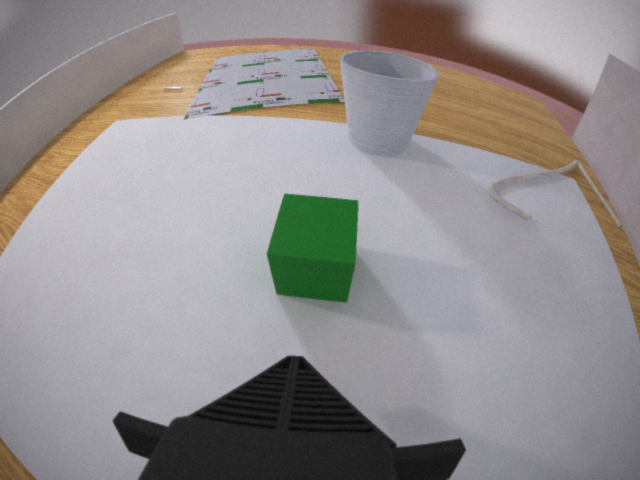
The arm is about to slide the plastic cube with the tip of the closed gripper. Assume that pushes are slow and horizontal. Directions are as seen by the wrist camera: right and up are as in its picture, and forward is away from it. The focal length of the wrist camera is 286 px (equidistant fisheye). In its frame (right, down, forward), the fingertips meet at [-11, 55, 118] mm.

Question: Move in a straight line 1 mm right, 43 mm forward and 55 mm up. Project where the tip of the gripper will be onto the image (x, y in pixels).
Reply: [301, 240]

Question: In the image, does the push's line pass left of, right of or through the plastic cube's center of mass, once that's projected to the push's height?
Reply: Left of it

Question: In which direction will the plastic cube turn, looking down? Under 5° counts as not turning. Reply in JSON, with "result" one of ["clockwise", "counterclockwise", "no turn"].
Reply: {"result": "clockwise"}
